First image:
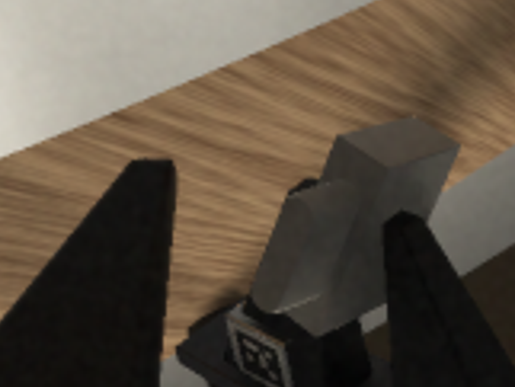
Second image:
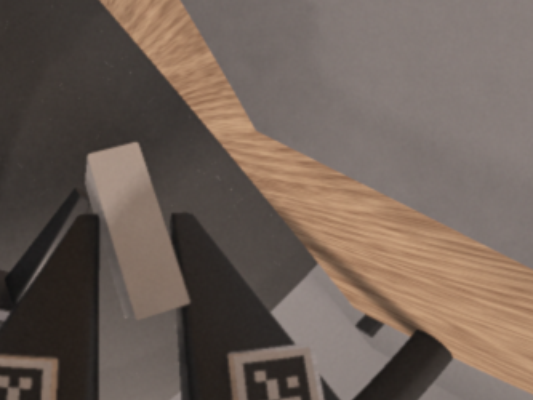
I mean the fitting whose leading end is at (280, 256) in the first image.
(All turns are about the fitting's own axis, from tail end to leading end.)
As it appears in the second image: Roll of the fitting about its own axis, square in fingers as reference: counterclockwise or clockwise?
counterclockwise

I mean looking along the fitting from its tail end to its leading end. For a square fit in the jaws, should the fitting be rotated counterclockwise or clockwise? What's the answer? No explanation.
clockwise

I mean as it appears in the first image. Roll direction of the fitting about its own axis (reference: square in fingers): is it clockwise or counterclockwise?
clockwise
